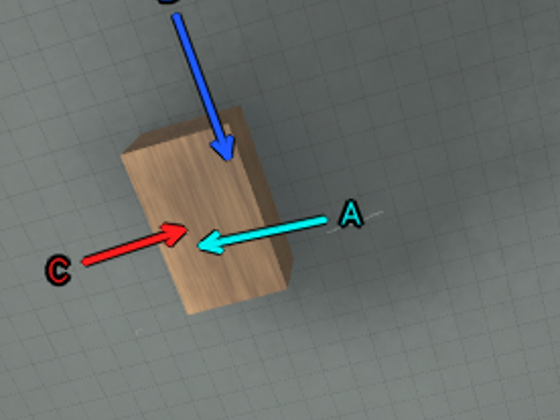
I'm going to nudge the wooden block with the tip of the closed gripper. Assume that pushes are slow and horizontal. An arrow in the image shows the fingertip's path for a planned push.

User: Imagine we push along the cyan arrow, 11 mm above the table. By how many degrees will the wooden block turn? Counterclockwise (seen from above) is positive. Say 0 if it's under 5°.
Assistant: -45
